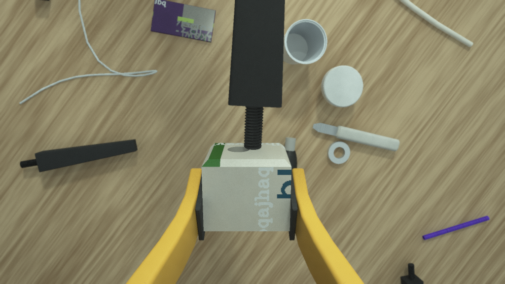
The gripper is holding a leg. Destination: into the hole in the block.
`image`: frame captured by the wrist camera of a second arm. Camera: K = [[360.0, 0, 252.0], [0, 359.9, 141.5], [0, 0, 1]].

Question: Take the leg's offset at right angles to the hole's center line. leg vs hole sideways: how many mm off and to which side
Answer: 6.1 mm, right

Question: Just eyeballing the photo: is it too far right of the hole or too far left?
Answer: It's too far right.

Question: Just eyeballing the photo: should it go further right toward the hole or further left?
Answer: It should go further left.

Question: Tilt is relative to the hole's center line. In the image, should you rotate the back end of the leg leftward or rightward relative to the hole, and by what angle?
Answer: Leftward, 2°

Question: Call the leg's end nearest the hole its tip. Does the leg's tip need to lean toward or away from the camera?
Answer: It needs to lean toward the camera.
